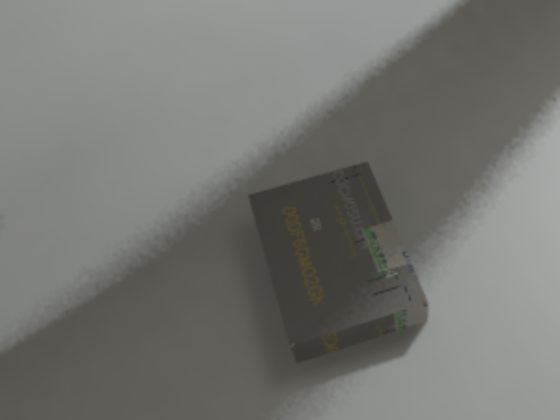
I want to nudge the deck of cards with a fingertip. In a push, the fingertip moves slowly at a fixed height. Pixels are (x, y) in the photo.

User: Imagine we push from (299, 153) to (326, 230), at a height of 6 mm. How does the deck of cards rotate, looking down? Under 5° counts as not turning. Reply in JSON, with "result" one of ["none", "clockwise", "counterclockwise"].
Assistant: {"result": "none"}
